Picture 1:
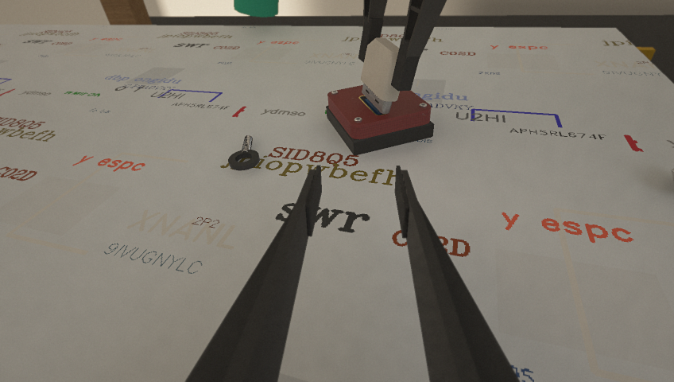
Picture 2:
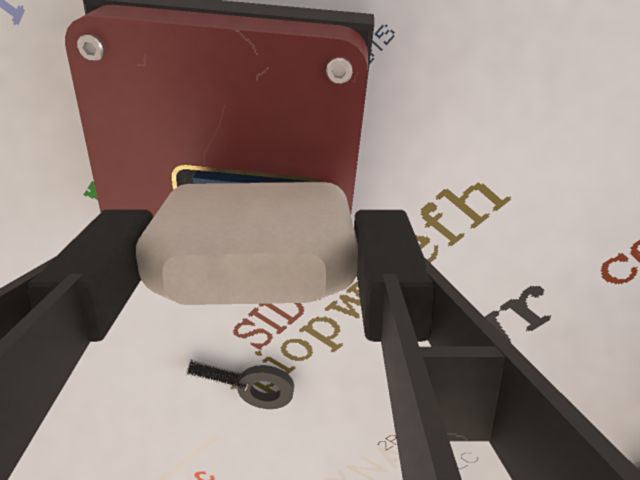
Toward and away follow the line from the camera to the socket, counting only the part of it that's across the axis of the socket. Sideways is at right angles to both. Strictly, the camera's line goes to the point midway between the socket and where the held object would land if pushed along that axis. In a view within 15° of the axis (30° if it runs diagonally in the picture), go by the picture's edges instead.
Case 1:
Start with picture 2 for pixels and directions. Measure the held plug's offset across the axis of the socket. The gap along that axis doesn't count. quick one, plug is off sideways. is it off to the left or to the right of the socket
to the right
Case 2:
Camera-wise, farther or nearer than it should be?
Nearer
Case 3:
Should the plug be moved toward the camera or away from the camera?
away from the camera
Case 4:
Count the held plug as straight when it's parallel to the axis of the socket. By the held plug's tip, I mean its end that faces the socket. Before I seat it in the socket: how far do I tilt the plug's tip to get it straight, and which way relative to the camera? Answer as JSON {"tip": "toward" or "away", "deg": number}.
{"tip": "toward", "deg": 13}
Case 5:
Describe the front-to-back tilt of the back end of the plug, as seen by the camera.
Leaning toward the camera
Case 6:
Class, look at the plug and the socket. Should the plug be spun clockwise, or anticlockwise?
clockwise
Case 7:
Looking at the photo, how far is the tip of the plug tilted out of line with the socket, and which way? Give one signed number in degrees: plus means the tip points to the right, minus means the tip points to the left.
-2°
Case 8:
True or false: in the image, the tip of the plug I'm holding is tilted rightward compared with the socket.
False
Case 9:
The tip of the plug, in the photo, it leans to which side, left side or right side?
left
